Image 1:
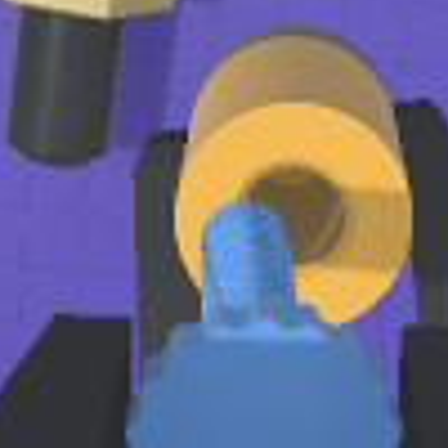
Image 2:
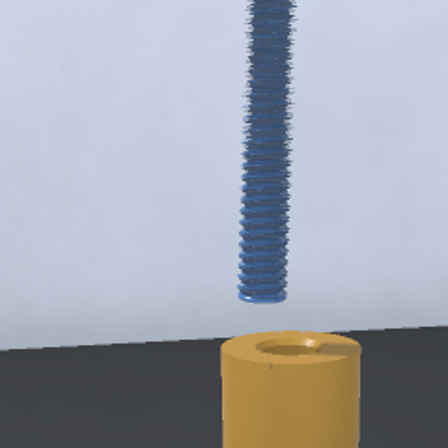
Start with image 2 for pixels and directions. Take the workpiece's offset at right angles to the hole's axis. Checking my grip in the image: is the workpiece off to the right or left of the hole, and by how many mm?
Left, 3.4 mm
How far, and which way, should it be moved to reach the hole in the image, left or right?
3.4 mm right
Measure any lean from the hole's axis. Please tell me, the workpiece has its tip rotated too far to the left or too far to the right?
Too far to the left.
